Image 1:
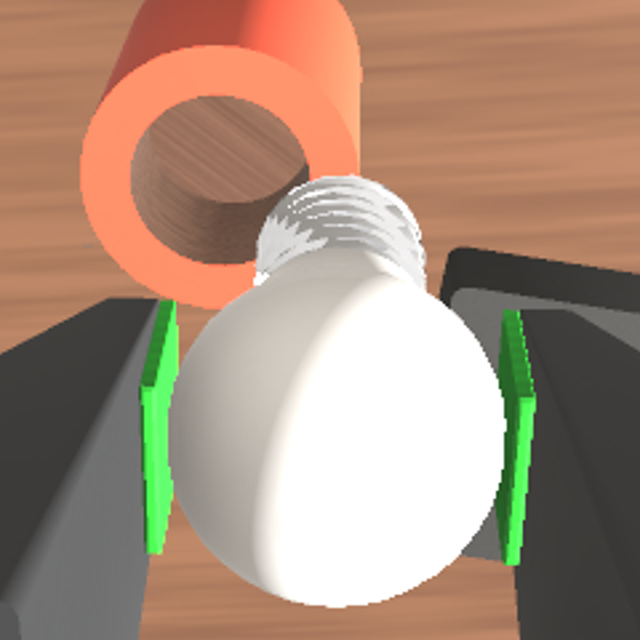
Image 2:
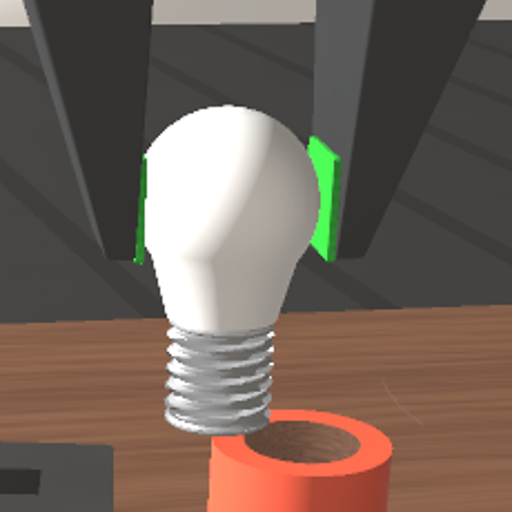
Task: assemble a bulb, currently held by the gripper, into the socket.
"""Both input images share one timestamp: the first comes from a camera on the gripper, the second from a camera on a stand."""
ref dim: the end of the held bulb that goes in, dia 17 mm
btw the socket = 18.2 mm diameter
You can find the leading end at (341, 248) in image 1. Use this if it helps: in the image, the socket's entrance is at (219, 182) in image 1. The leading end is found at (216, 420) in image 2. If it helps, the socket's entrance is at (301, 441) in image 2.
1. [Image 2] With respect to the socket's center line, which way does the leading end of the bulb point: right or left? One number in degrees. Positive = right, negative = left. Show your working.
Leading end at (216, 420)
30 mm back along its center line: (225, 233)
If it were straight, that would be at (226, 235)
The difference has a component of 1.6 px left
At about 6.59 px/mm, that's 1.6 / 6.59 = 0.2 mm
Its back end leans asin(0.2 / 30) = 0° that way
Final answer: 0

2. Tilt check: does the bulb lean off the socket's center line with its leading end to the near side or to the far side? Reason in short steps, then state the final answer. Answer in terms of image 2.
Leading end at (216, 420)
30 mm back along its center line: (225, 233)
If it were straight, that would be at (226, 235)
The difference has a component of 2.2 px to the far side
At about 1.72 px/mm, that's 2.2 / 1.72 = 1.3 mm
Its back end leans asin(1.3 / 30) = 2° that way, so its leading end points to the near side
Final answer: Near side

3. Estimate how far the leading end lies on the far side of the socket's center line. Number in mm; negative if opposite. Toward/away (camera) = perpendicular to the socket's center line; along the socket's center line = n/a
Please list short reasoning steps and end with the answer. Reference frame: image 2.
Image 2: leading end at (216, 420), socket at (301, 441)
Image 1: leading end at (341, 248), socket at (219, 182)
Let g be the gap along the axis, d the offset away from image 2's camera, and s the offset to the right in image 2
s ≈ -13.4 mm
In image 2 it looks 2.3 mm out along the axis: 0.93 g + 0.36 d + 0.01 s = 2.3
In image 1 it looks 3.9 mm out along the axis: 0.37 g + 0.93 d - 0.03 s = 3.9
Solving: g = 1.4 mm, d = 3.2 mm
Final answer: 3.2
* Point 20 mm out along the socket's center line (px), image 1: (203, 265)
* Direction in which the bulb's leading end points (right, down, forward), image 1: [0.04, -0.53, 0.84]
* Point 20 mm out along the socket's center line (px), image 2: (310, 318)
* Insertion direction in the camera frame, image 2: [-0.04, 0.94, 0.34]
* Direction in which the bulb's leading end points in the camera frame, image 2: [-0.03, 0.95, 0.30]
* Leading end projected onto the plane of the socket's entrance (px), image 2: (216, 428)
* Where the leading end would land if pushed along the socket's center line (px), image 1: (341, 243)

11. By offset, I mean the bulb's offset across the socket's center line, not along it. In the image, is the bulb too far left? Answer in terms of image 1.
No

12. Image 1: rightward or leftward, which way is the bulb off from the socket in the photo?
rightward
